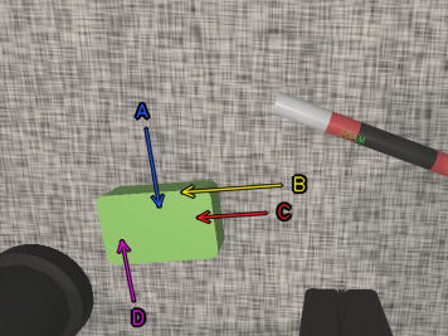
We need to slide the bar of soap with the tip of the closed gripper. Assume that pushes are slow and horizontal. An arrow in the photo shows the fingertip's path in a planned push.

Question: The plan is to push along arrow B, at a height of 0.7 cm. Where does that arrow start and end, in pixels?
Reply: From [281, 185] to [182, 192]

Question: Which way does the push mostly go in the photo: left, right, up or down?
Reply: left

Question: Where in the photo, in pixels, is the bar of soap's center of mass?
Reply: [163, 221]

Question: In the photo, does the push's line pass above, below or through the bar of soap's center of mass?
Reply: Above it

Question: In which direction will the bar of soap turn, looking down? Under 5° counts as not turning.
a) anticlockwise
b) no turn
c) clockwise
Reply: a
